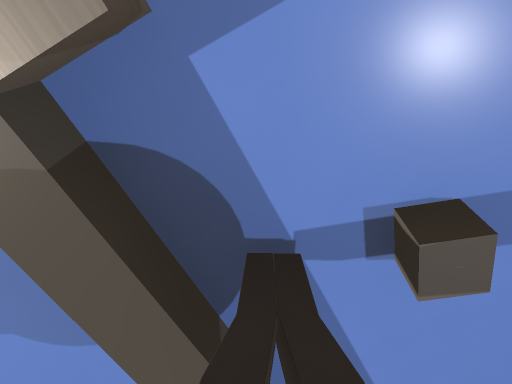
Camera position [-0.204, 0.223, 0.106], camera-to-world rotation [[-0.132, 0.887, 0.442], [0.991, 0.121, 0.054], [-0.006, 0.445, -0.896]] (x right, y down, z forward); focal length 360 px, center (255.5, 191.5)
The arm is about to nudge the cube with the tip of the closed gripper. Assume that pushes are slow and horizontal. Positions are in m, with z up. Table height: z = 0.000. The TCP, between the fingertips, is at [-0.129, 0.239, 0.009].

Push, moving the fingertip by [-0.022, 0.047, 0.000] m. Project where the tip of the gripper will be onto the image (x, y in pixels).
[432, 227]

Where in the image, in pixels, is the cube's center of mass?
[439, 248]

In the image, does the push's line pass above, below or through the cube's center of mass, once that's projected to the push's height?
Above it

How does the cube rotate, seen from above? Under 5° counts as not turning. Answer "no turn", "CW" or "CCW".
CW
